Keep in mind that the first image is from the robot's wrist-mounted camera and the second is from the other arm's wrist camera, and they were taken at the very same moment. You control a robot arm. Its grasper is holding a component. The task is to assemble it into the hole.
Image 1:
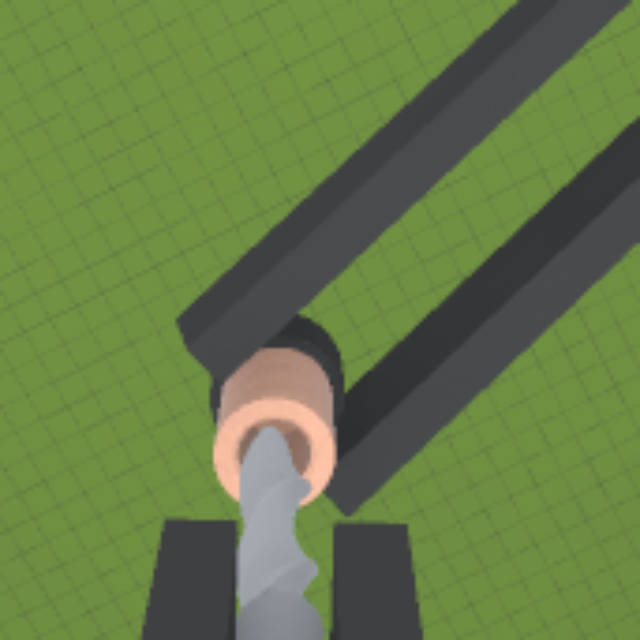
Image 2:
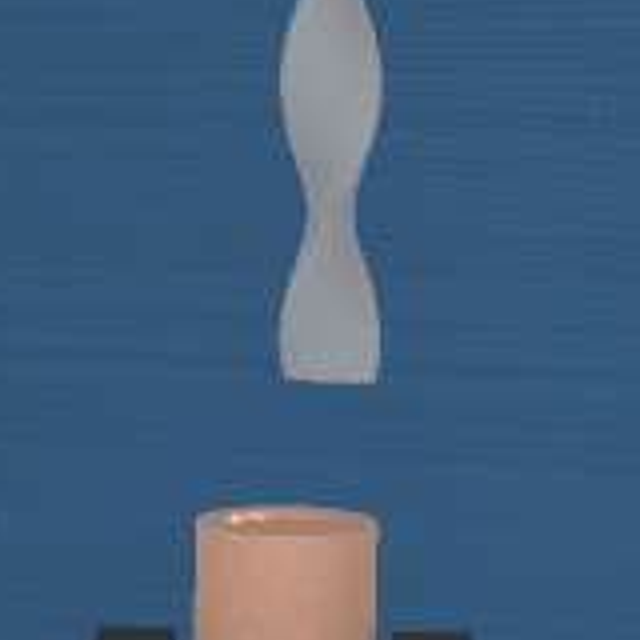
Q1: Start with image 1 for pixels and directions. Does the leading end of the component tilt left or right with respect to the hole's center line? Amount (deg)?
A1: left, 1°
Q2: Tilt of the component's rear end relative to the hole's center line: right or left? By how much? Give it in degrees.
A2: right, 1°
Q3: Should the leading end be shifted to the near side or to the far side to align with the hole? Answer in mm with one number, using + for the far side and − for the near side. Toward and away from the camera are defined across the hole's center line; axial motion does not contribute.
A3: 4.1
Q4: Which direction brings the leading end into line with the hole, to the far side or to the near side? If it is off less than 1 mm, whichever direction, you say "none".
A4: far side
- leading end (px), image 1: [275, 458]
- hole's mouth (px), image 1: [274, 455]
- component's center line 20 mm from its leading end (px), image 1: [276, 538]
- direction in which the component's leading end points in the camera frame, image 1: [-0.07, -0.21, 0.98]
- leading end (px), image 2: [329, 379]
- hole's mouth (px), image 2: [287, 520]
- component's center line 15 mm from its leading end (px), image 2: [330, 176]
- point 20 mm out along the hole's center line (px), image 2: [292, 256]
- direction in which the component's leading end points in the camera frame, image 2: [-0.01, 1.00, 0.05]
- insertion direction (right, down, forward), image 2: [-0.02, 1.00, 0.03]
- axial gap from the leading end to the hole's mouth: 11.0 mm
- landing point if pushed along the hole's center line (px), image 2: [325, 527]
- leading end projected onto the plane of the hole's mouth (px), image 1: [276, 421]
